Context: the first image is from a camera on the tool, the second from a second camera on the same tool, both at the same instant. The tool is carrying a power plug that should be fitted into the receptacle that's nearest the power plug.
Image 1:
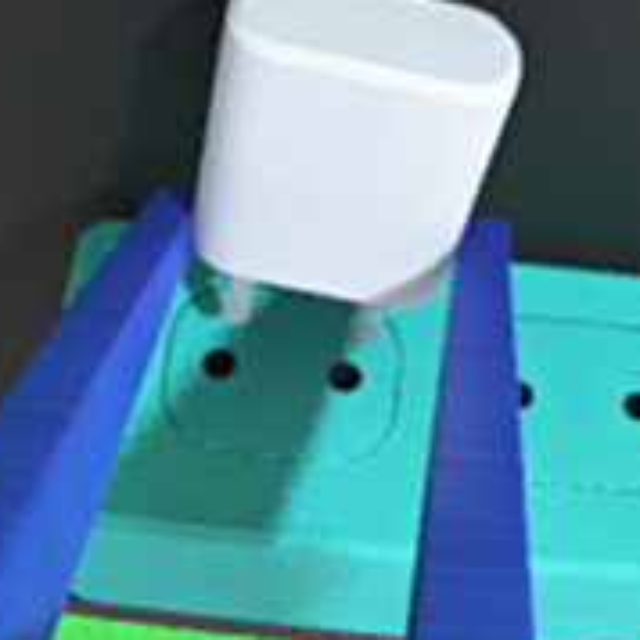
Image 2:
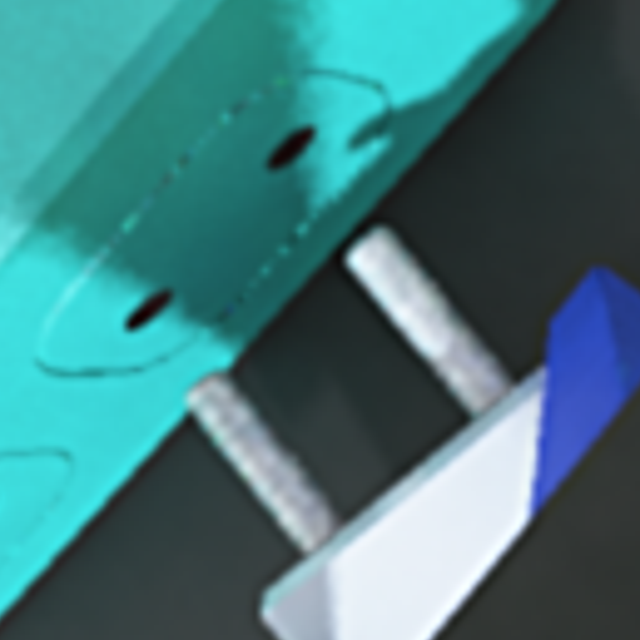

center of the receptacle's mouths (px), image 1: (282, 370)
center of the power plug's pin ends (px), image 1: (298, 327)
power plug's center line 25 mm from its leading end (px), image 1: (327, 214)
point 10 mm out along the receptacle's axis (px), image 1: (283, 338)
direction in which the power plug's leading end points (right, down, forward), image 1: [-0.26, 0.65, 0.71]
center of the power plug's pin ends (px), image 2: (281, 312)
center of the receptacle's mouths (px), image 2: (218, 231)
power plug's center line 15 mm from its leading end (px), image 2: (394, 452)
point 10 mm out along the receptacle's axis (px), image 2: (294, 317)
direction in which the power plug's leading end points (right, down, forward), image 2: [-0.64, -0.73, 0.24]
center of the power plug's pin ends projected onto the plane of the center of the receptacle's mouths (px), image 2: (225, 248)
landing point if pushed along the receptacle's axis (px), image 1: (296, 351)

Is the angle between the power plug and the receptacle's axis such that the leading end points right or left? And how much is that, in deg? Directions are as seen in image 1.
7° left

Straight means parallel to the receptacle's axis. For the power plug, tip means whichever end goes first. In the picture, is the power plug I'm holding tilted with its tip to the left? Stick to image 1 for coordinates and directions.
Yes

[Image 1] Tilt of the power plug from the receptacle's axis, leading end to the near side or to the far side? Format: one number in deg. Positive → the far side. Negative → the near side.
-8

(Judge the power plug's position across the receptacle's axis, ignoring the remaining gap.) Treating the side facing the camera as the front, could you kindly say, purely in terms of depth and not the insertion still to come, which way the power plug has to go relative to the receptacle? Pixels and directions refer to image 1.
Toward the front

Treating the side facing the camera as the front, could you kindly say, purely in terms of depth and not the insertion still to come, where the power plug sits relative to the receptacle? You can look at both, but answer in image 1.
Behind it

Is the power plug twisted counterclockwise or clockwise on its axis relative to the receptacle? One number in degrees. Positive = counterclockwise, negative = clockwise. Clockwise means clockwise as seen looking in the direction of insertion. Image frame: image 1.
-2

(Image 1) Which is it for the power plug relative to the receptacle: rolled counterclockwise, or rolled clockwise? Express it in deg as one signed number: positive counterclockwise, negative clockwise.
-2
